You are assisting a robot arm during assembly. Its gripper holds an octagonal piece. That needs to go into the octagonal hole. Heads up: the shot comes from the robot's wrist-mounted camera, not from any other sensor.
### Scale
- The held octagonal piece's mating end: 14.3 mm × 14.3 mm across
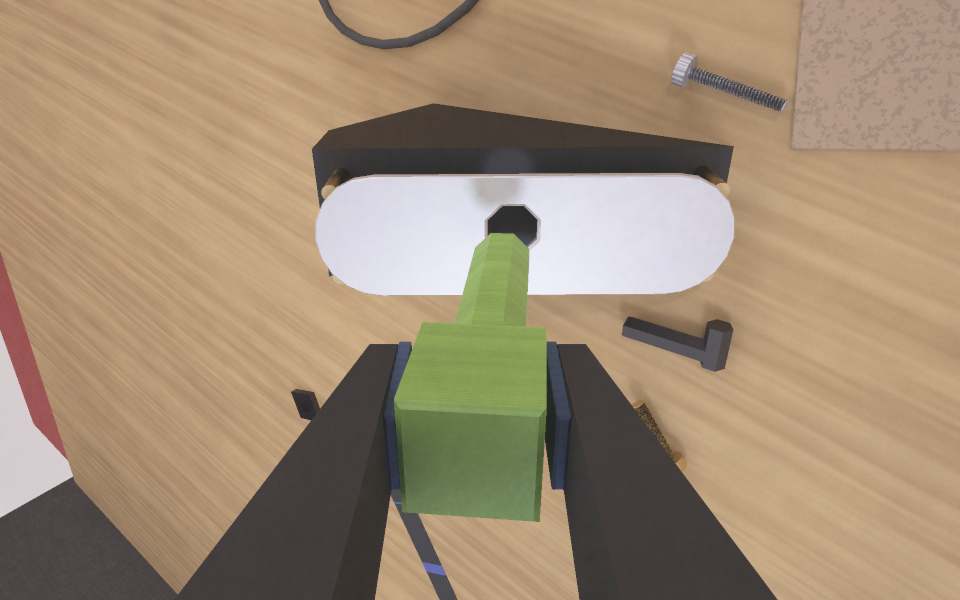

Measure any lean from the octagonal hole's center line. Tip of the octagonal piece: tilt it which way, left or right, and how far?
5° to the left

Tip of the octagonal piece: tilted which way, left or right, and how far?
5° to the right

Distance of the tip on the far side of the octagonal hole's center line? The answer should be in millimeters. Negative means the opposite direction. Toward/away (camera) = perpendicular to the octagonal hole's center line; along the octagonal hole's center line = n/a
-0.5

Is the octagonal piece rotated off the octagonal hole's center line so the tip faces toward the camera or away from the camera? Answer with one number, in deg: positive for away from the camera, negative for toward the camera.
+3

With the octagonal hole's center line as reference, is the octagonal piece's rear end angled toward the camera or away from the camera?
Toward

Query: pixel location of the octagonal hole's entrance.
[512, 230]

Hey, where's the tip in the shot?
[502, 257]

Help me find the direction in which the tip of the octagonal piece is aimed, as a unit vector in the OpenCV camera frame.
[0.09, -0.44, 0.89]

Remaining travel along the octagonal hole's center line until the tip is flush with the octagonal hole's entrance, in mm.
18.8 mm

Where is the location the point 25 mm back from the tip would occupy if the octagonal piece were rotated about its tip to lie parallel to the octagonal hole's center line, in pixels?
[505, 302]

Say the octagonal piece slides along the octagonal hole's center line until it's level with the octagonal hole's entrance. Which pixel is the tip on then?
[500, 230]

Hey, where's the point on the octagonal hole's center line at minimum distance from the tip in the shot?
[515, 257]
